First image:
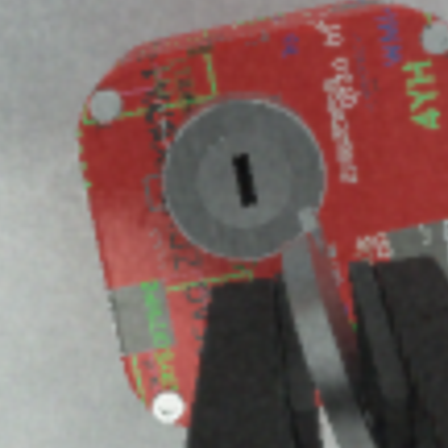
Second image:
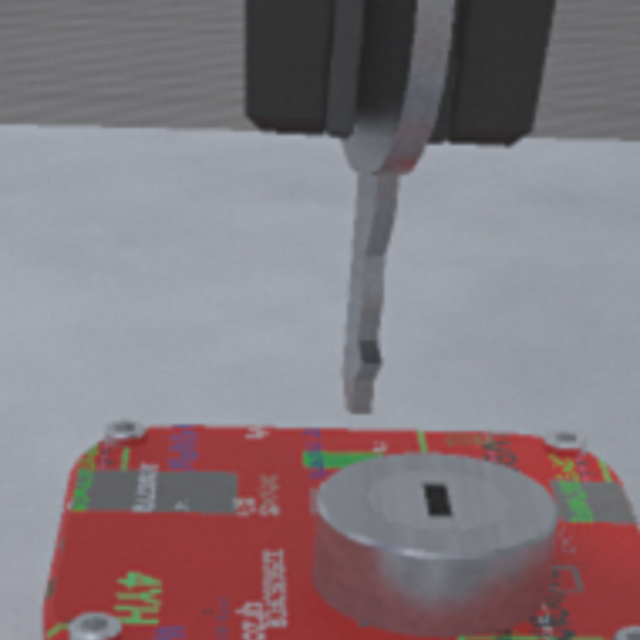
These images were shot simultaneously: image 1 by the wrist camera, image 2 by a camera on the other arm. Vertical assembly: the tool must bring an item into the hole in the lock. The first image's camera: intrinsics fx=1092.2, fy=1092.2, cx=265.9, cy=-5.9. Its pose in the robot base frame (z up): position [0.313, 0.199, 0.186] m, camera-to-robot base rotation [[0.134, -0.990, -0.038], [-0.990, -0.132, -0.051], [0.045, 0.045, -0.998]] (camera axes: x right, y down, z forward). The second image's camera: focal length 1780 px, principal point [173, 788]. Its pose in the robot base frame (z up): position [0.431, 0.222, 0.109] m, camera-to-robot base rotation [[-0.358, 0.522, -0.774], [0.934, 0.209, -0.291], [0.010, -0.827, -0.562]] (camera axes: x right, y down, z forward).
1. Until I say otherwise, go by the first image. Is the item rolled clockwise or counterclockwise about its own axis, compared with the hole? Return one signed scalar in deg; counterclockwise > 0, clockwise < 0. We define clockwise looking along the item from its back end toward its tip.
+10

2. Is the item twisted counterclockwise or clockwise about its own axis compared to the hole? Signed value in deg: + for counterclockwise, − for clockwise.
+10

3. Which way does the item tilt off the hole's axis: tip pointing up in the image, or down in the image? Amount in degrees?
up, 13°

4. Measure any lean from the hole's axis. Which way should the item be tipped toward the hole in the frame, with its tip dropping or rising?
dropping

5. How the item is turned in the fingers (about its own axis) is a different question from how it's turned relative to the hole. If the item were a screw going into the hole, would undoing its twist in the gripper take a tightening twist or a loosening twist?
It would take a tightening twist of 14 degrees.

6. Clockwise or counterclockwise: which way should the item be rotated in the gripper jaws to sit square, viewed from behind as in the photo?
Clockwise

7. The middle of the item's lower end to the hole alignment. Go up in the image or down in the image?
up

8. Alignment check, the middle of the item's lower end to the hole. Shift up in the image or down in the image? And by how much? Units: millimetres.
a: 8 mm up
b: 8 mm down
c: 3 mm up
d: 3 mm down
c

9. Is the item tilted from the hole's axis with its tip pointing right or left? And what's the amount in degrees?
left, 1°
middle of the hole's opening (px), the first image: [244, 180]
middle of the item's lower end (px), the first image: [309, 213]
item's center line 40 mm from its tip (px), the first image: [350, 408]
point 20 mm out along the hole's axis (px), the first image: [249, 217]
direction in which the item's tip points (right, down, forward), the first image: [-0.06, -0.27, 0.96]
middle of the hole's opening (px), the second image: [437, 500]
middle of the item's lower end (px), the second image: [358, 412]
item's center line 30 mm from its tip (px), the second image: [388, 59]
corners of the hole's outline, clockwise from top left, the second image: [422, 483], [446, 484], [453, 517], [428, 517]
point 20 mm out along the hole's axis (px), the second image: [459, 285]
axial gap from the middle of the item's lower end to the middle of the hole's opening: 7 mm
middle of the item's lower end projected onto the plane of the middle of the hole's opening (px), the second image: [353, 478]
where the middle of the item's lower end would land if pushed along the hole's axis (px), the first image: [305, 201]

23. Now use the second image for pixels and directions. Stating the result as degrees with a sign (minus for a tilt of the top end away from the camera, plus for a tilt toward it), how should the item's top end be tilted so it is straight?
+13°

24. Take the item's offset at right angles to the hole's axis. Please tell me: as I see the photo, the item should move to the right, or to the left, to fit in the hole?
To the right

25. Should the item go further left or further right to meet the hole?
right
